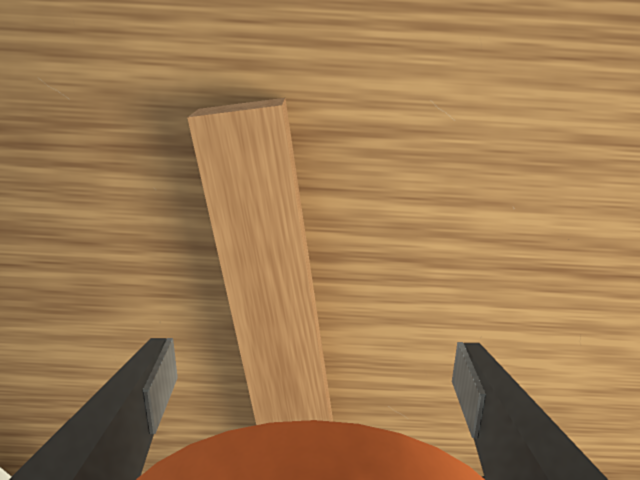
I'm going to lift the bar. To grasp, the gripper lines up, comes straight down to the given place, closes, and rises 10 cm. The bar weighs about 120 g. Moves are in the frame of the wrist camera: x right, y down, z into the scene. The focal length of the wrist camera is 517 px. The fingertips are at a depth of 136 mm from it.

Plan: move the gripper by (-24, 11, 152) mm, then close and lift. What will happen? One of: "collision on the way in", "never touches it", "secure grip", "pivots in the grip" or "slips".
secure grip
